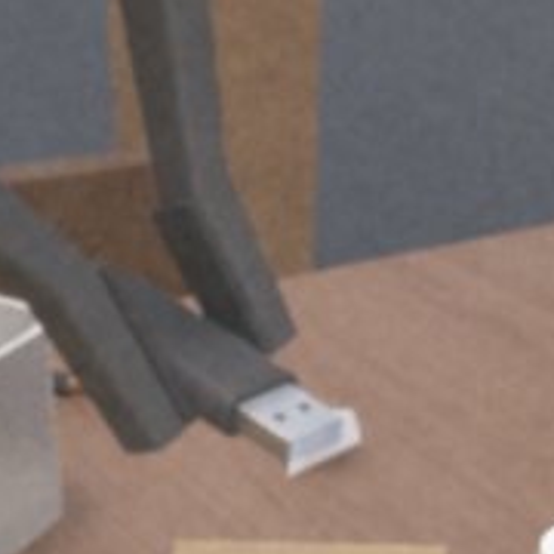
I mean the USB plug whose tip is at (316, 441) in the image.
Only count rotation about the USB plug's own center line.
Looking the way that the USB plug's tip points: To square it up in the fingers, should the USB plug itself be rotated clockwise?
yes

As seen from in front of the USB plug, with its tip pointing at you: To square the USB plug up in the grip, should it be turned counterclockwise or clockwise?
counterclockwise

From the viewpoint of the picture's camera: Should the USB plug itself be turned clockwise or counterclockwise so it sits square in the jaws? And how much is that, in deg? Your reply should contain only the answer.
counterclockwise, 13 deg
